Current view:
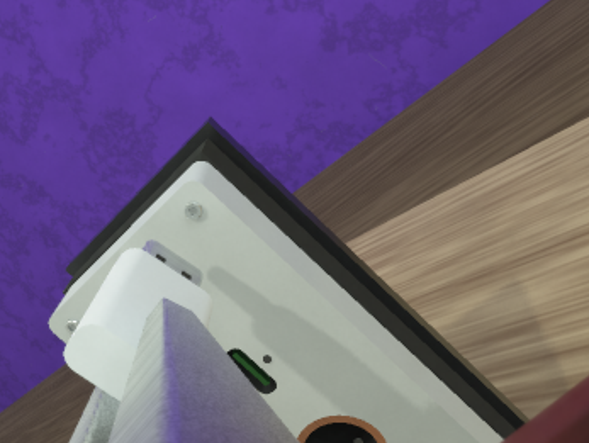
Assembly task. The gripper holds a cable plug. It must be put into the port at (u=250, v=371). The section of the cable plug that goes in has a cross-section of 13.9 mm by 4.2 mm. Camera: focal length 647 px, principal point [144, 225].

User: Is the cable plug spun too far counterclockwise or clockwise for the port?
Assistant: Counterclockwise

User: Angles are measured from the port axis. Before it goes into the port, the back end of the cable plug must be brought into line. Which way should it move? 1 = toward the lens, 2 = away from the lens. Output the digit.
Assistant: 1

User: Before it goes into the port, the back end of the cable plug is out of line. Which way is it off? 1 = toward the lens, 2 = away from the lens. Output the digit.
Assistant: 2

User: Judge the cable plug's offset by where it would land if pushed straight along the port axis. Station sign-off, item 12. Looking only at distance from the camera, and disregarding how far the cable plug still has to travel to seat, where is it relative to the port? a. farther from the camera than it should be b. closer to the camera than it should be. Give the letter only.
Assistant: b

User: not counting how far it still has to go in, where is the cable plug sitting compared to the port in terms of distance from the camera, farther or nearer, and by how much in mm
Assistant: nearer, 28.7 mm

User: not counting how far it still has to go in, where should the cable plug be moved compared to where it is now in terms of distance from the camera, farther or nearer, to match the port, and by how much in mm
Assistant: farther, 28.7 mm

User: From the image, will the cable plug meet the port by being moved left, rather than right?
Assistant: No
